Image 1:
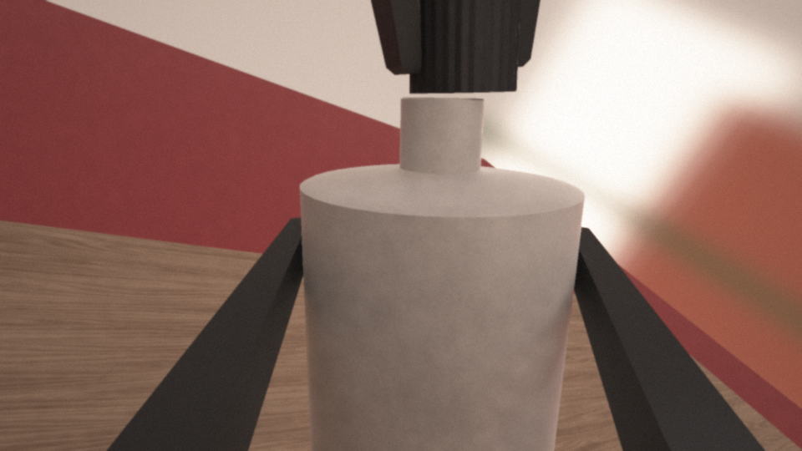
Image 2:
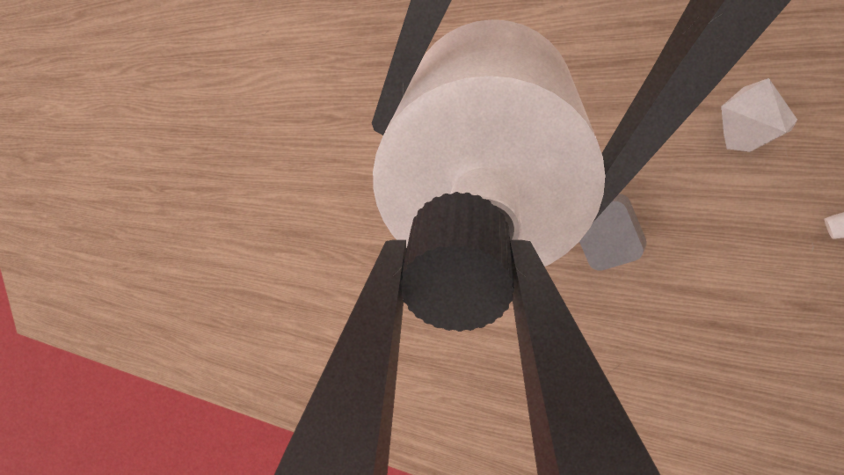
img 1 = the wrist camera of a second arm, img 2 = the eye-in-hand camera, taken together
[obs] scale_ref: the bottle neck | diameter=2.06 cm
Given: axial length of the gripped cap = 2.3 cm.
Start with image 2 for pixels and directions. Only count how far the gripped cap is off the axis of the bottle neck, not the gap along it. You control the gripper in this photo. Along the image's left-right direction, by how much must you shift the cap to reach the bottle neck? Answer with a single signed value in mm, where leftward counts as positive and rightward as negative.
-6.2 mm
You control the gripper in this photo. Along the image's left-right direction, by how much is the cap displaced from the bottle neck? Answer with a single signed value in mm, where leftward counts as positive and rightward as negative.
+6.2 mm
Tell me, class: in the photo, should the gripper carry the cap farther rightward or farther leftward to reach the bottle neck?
It should carry it farther rightward.
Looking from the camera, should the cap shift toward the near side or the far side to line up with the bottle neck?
Near side
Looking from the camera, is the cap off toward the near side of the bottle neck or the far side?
Far side
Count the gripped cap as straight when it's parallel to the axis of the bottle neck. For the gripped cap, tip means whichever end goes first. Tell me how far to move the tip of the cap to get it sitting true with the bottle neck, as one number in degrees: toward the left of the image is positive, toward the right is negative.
-2.0°
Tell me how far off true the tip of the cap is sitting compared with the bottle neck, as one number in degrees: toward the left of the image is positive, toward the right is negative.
2.0°
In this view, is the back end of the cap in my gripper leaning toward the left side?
No
